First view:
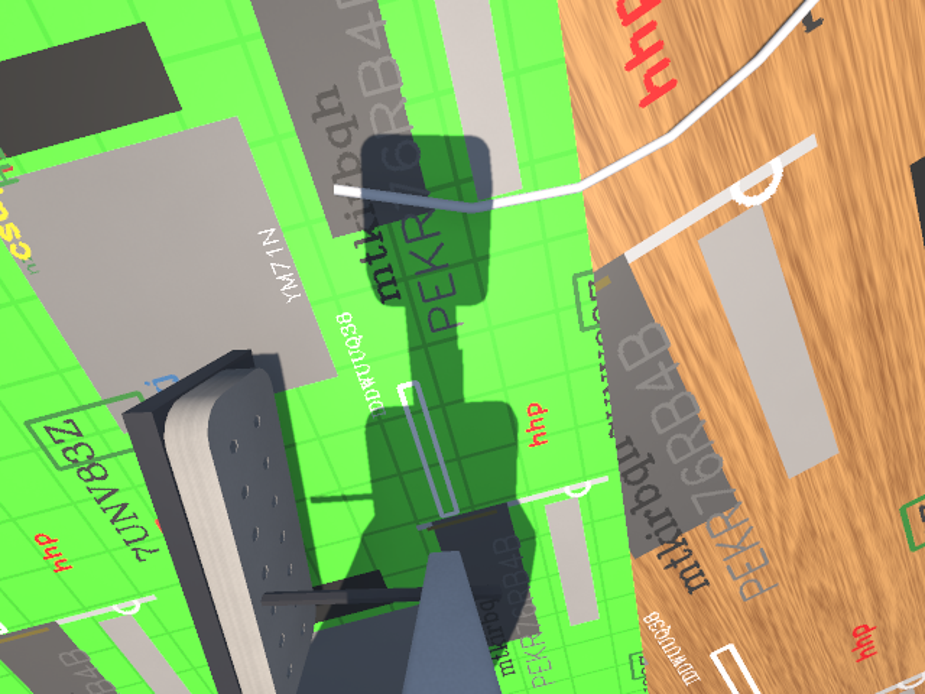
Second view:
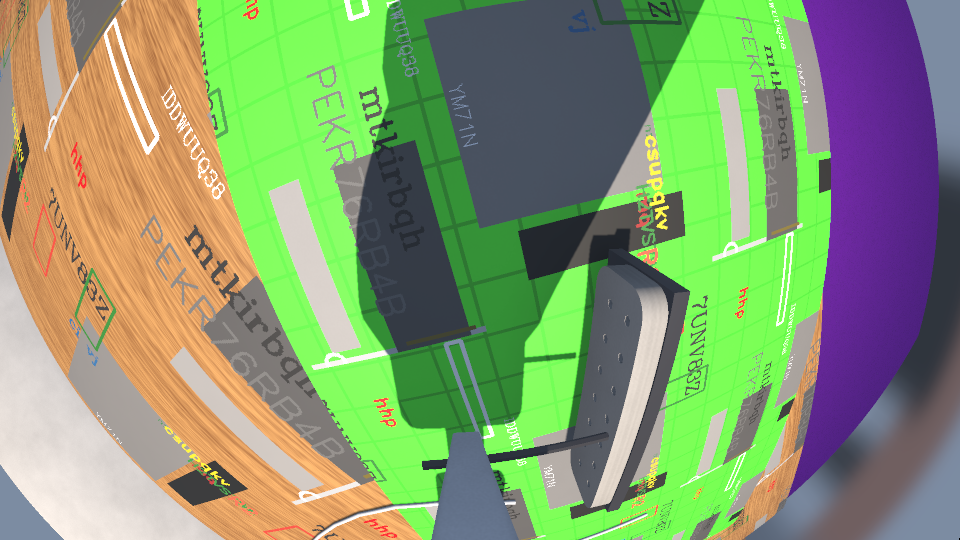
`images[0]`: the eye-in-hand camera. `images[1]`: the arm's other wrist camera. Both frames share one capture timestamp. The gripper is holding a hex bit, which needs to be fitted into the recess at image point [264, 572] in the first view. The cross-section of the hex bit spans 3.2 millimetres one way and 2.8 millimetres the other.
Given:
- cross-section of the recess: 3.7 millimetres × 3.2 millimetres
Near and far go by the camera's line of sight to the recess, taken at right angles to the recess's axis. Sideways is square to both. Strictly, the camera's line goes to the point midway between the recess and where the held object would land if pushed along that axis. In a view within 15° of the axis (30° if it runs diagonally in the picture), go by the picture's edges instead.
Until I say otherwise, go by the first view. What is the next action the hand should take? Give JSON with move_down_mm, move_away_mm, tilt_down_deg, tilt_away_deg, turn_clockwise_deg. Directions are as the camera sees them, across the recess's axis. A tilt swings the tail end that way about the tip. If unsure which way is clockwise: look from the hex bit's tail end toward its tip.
{"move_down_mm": -6.3, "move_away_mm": 5.5, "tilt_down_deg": -3, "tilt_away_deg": 3, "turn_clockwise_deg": 0}
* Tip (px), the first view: (263, 599)
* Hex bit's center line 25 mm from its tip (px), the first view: (357, 596)
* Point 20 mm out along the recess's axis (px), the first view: (336, 566)
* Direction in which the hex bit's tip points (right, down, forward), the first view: [-1.00, 0.03, 0.00]
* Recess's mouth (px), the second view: (606, 419)
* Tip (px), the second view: (607, 435)
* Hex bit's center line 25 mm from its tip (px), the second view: (539, 450)
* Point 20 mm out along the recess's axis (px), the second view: (555, 427)
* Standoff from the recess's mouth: 3.0 mm
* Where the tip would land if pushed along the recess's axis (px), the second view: (615, 434)
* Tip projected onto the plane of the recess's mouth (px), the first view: (251, 600)
